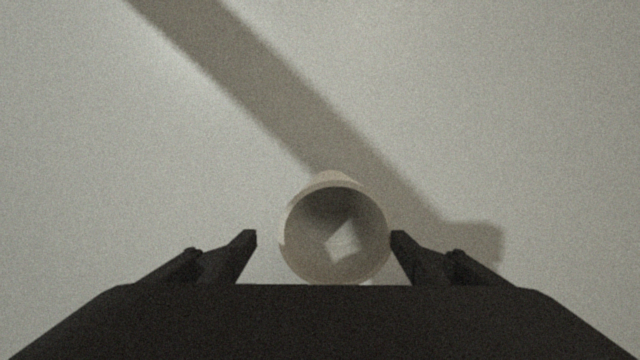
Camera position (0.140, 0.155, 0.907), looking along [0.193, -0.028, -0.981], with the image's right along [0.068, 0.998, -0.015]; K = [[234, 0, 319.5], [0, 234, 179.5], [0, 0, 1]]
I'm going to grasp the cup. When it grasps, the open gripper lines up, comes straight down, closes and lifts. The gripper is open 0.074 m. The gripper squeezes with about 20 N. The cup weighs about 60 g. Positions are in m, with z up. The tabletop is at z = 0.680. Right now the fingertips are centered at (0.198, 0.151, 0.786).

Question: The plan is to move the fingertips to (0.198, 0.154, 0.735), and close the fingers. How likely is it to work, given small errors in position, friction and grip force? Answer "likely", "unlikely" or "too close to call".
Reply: too close to call
